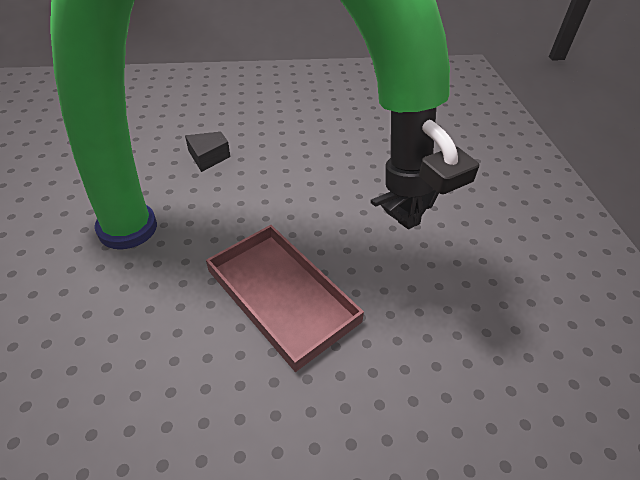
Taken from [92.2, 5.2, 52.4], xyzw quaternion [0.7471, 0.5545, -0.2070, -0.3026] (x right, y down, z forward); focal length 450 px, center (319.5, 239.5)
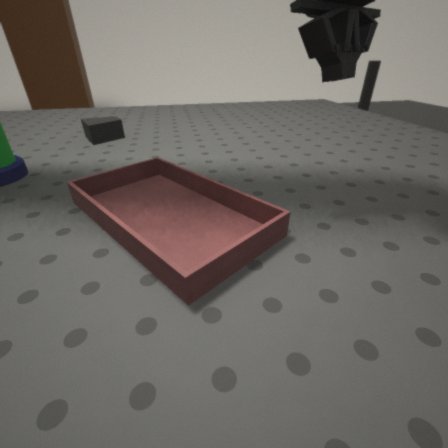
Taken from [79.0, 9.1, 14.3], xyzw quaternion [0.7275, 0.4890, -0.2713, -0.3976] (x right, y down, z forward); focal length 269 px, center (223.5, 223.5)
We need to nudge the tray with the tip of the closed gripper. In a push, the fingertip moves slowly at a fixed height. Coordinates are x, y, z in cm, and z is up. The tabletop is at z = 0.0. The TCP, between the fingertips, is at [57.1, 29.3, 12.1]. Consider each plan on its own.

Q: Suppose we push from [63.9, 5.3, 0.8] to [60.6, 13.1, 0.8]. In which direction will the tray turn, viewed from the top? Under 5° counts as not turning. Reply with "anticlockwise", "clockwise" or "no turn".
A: anticlockwise

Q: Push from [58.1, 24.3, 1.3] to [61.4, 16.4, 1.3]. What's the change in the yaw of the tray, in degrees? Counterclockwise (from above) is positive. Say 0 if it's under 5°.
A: -25

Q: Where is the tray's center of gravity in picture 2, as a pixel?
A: [168, 211]

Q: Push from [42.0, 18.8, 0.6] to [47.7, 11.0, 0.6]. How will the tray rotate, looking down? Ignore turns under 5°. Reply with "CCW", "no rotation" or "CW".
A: CCW

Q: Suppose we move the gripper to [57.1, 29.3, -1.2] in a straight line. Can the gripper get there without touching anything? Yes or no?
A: No
